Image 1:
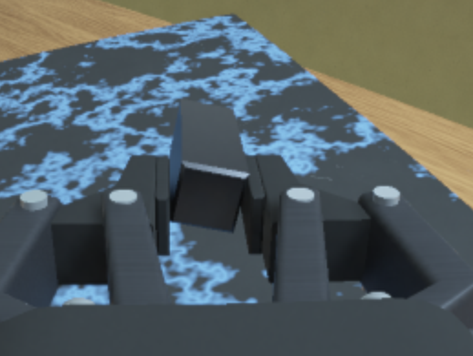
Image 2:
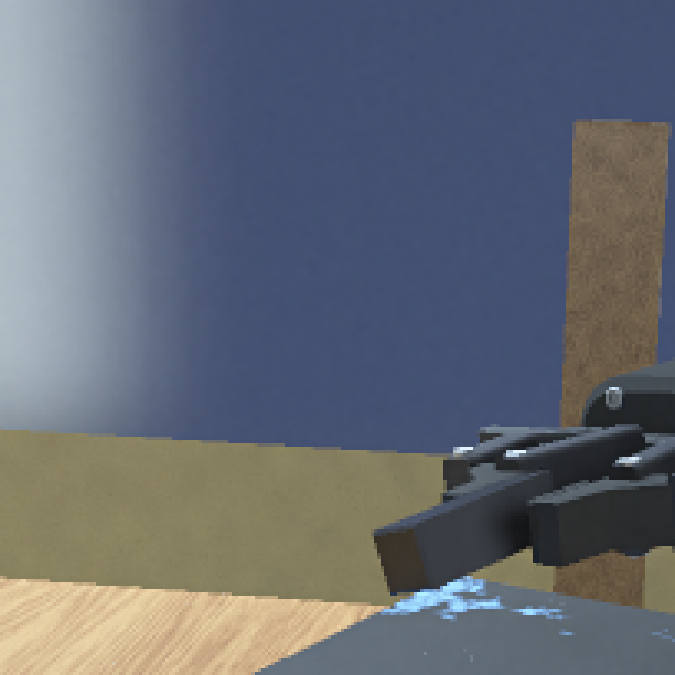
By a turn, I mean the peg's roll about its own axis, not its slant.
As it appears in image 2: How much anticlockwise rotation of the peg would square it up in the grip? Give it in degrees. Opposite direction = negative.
-12
